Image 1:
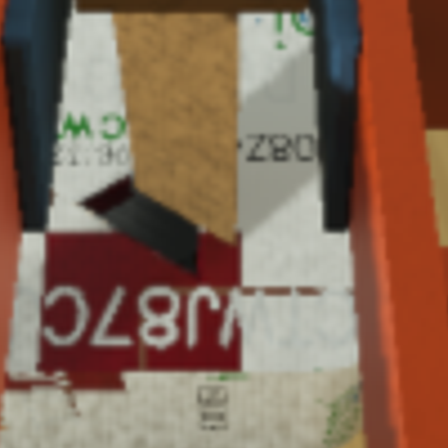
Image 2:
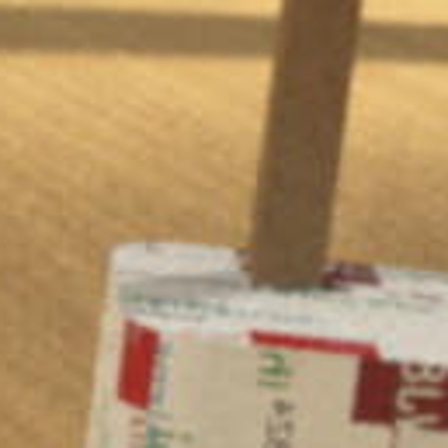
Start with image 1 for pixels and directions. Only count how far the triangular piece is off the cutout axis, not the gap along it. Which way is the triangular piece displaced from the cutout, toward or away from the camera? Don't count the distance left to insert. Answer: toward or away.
away

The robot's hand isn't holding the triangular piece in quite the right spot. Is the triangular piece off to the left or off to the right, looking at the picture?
It's off to the right.

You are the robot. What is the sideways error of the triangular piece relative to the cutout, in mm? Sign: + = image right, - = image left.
+4 mm
